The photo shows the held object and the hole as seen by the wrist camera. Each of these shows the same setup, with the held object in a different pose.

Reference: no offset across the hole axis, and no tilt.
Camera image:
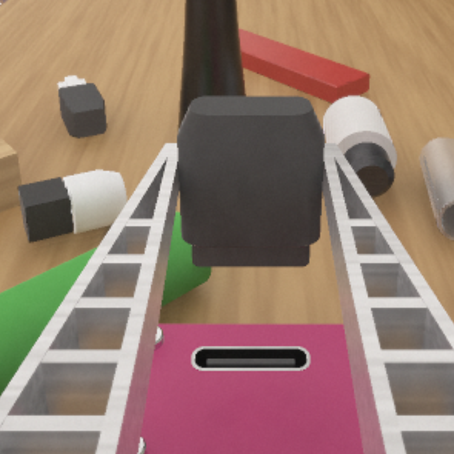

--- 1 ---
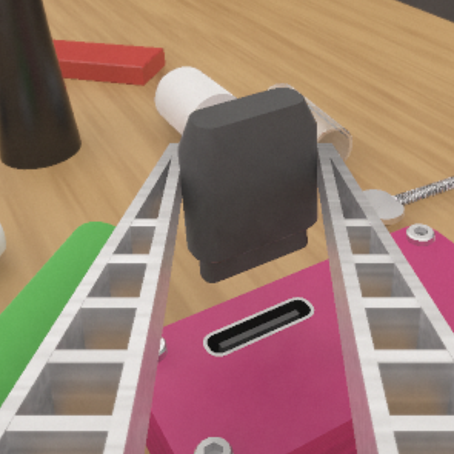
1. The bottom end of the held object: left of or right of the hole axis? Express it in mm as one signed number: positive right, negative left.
-0.2
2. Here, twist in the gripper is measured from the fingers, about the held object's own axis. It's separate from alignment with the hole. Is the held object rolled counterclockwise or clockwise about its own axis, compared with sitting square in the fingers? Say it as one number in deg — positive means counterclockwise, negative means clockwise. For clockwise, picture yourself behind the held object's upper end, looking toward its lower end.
29.1
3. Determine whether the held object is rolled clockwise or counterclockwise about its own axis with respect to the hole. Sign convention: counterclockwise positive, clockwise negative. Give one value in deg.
0.0
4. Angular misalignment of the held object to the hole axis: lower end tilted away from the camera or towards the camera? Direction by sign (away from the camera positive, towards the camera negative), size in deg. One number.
0.0
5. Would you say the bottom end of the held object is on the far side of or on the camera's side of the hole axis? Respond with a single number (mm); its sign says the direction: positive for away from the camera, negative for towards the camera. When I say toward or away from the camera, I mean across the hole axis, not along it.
0.1

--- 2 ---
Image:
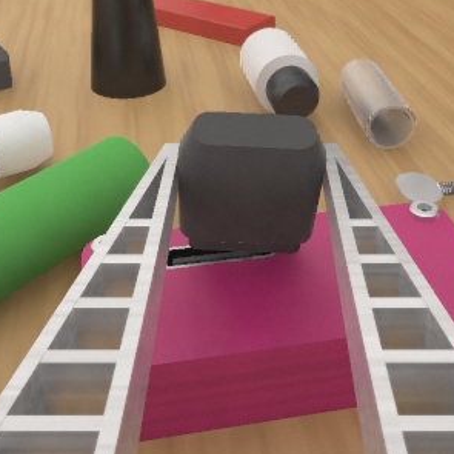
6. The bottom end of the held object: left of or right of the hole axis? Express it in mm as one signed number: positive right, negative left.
5.7
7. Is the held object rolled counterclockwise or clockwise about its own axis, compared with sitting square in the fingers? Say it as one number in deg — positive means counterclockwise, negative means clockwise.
-0.6
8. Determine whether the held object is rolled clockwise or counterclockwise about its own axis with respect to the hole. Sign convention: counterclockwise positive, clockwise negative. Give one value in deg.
-10.9
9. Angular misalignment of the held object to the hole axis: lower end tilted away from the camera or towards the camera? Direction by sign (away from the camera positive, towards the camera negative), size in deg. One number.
19.7
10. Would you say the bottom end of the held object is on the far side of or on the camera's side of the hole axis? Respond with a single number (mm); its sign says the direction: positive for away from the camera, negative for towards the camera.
0.6

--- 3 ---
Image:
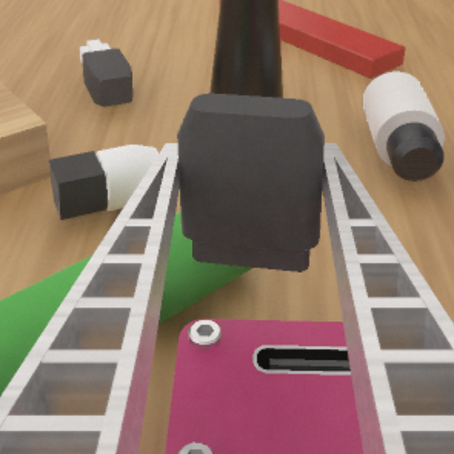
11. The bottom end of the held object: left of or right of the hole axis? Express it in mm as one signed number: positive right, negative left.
-14.8
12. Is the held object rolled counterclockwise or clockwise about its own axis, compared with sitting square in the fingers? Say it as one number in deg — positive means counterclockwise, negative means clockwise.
-9.2
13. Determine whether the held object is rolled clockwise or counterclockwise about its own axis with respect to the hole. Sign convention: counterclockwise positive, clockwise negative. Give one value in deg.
-9.2
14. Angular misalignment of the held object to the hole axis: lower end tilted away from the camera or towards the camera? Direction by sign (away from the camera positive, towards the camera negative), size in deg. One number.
-3.0
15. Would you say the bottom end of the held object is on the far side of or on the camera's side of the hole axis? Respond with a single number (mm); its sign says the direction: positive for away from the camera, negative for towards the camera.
8.1

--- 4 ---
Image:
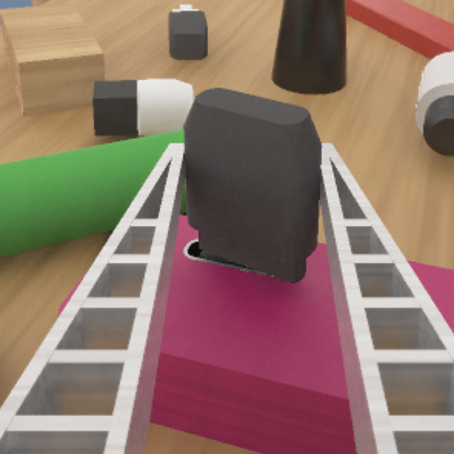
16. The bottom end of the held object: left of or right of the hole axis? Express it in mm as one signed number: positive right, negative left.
1.4
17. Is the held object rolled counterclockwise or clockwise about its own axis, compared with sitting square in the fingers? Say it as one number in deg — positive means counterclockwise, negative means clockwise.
-30.4
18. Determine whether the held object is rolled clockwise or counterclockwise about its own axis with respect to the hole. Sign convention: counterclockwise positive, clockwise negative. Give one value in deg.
-14.0
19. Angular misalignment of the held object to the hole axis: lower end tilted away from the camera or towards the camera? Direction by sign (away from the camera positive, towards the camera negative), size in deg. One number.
-0.5
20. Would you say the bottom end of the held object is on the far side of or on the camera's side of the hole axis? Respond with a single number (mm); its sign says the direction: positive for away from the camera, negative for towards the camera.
-2.3

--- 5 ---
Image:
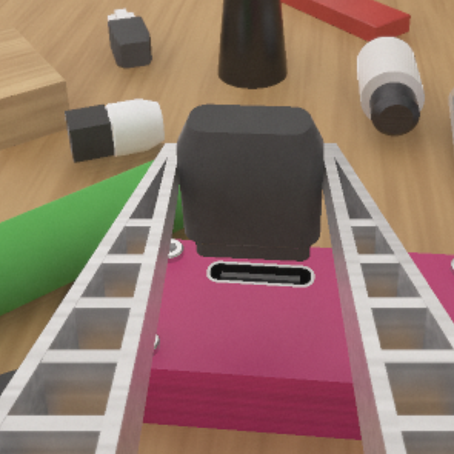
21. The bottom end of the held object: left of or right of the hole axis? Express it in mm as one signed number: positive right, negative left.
-1.6
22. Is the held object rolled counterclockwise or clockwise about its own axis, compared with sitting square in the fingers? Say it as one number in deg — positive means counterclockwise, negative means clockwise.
-4.7
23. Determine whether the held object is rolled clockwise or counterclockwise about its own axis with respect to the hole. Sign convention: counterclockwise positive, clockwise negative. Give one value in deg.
0.6
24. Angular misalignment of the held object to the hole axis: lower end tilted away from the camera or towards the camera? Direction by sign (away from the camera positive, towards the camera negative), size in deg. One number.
6.4
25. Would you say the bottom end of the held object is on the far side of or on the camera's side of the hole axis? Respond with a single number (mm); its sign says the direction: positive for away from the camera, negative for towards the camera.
-14.5

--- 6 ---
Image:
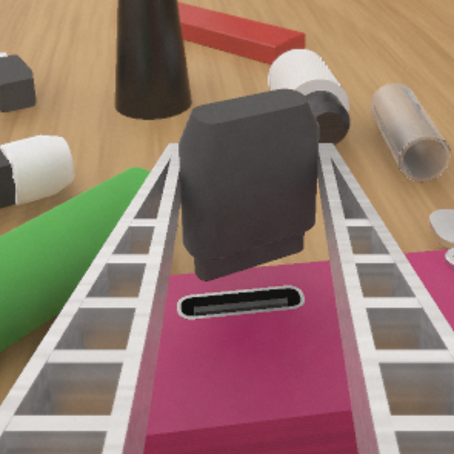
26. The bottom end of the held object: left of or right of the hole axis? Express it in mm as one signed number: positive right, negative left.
1.9
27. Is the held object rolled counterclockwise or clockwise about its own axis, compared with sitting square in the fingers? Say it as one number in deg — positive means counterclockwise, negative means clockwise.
27.0
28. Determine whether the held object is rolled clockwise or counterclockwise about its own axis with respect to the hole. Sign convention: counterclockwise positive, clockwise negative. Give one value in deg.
18.4
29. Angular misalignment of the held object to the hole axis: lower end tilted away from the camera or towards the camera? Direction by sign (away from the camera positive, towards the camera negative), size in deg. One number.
0.0
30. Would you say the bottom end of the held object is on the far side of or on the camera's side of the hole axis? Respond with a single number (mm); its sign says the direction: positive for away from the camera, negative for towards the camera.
4.2

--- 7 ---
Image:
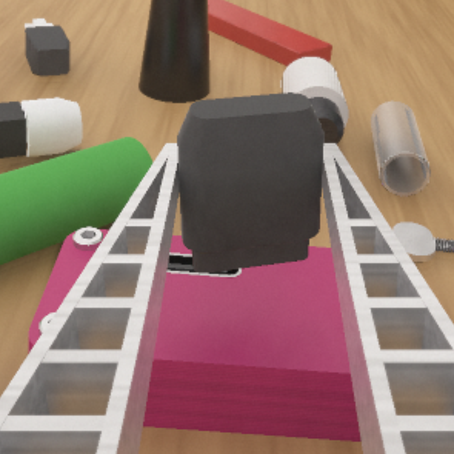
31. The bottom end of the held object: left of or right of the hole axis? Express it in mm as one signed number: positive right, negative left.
14.0
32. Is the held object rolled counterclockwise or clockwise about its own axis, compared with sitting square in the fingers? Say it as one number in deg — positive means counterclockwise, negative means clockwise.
11.8
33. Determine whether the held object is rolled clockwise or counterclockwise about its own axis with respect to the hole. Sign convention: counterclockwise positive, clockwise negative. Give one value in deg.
11.8
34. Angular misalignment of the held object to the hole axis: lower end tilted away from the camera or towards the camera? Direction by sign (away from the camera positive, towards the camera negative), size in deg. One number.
0.3
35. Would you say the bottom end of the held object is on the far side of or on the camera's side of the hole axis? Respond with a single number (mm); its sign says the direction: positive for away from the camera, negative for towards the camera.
-13.4
